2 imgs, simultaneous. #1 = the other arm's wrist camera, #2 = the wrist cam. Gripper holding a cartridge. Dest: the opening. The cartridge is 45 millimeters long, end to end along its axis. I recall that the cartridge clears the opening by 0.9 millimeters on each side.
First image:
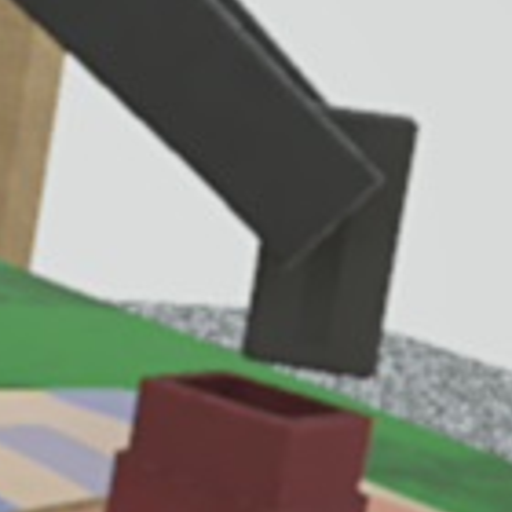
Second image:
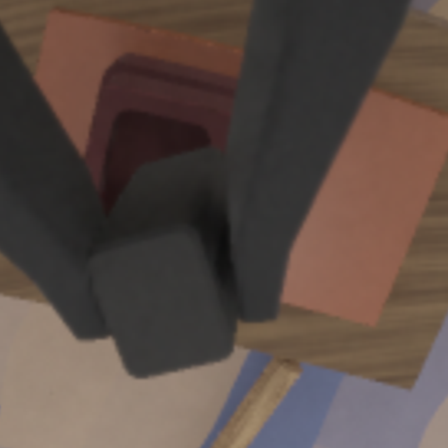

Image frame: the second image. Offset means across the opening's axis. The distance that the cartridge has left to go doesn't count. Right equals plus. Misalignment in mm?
10.2 mm
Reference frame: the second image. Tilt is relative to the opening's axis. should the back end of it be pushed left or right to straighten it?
right
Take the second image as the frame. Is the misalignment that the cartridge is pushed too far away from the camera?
Yes
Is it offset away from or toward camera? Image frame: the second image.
Away
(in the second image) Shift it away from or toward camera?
Toward
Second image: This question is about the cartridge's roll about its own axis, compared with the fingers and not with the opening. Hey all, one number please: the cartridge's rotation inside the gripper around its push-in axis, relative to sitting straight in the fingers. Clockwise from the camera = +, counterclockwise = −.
-11°
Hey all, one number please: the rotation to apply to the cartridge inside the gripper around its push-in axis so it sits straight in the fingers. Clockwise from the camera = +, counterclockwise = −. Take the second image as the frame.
11°
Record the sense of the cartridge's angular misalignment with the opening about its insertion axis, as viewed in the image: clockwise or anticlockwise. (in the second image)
anticlockwise
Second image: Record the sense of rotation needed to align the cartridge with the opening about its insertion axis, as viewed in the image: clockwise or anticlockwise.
clockwise
